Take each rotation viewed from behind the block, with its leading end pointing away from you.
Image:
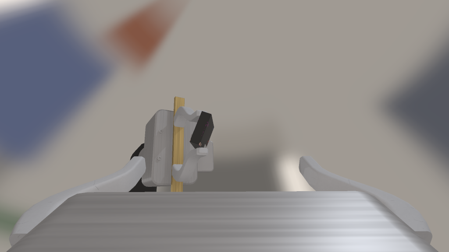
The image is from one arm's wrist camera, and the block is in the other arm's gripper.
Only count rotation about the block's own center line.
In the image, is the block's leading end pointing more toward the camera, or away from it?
Toward
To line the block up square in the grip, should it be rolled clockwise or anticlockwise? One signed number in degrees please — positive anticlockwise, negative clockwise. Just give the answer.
-21
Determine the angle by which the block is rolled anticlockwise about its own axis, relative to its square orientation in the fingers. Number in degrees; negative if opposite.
+21
